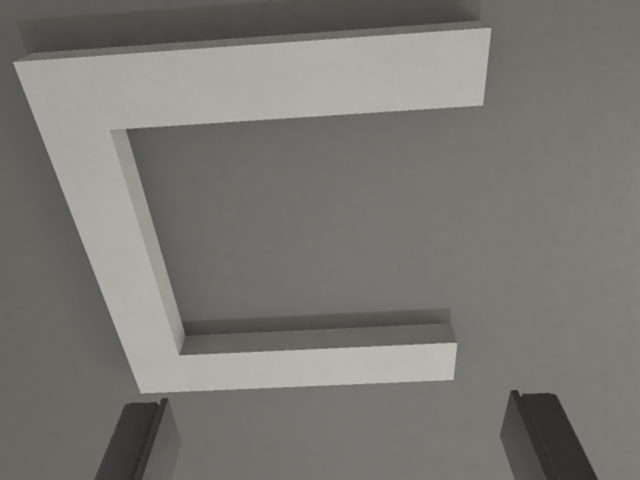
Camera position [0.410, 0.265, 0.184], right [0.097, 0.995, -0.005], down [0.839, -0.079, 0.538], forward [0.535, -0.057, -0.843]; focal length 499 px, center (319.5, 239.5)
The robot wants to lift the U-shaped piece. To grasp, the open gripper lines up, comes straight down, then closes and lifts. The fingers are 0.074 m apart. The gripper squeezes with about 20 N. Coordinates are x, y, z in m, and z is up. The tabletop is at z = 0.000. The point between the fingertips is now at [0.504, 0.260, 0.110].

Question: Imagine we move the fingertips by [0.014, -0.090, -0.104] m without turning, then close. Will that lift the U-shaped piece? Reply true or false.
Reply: true

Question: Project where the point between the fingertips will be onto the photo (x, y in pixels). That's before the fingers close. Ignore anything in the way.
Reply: [124, 246]

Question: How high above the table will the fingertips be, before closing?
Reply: 0.007 m

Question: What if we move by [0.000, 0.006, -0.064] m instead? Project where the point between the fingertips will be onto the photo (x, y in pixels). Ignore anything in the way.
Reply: [352, 253]

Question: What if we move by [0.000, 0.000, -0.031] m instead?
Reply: [336, 322]

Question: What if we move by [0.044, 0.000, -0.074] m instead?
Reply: [342, 333]

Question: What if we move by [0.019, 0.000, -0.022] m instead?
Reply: [341, 394]
